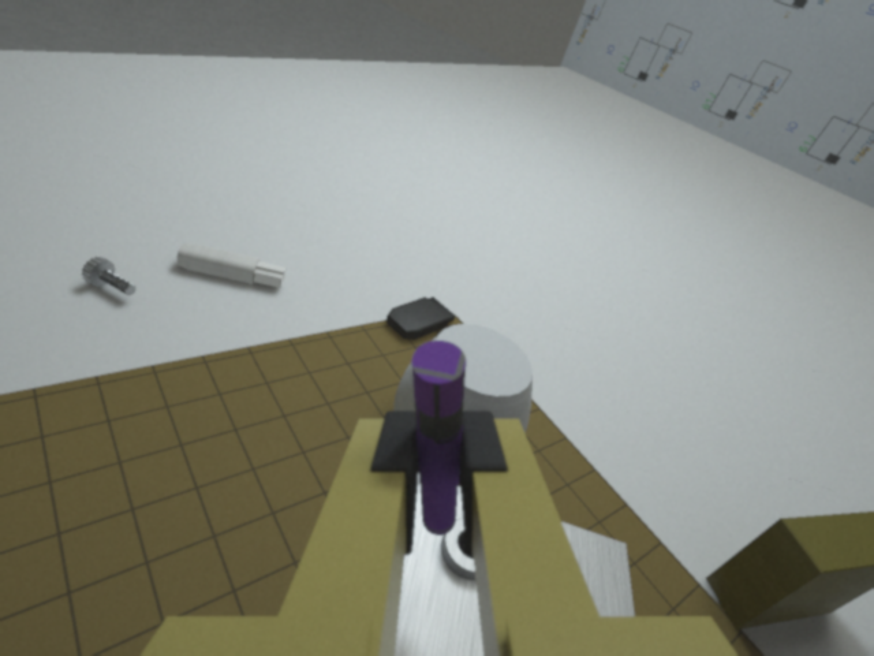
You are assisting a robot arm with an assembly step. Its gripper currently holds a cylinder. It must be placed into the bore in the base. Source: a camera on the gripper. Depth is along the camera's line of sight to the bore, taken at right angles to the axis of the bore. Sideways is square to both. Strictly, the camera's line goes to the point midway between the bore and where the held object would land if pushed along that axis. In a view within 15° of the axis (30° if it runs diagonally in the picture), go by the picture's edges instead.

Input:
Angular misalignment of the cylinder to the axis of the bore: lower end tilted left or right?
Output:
Right
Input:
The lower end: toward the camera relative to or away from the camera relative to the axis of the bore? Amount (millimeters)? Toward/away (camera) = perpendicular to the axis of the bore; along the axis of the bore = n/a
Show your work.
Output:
Lower end at (439, 518), bore at (472, 543)
Gap along the axis ≈ 25.6 mm
Pushed straight in, it lands at (416, 561)
Its miss has a component of 45.8 px toward the camera
Scale that way ≈ 2.72 px/mm
Offset = 45.8 / 2.72 = 16.8 mm
Answer: Toward, 16.8 mm
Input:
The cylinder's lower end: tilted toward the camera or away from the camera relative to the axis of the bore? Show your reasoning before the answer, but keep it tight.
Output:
Lower end at (439, 518)
50 mm back along its center line: (439, 428)
If it were straight, that would be at (498, 403)
The difference has a component of 44.0 px toward the camera
At about 3.13 px/mm, that's 44.0 / 3.13 = 14.1 mm
Its rear end leans asin(14.1 / 50) = 16° that way, so its lower end points away from the camera
Answer: Away
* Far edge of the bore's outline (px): (478, 532)
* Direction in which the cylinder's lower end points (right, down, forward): [0.00, 0.66, 0.75]
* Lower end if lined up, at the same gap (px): (498, 502)
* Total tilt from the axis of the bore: 19°
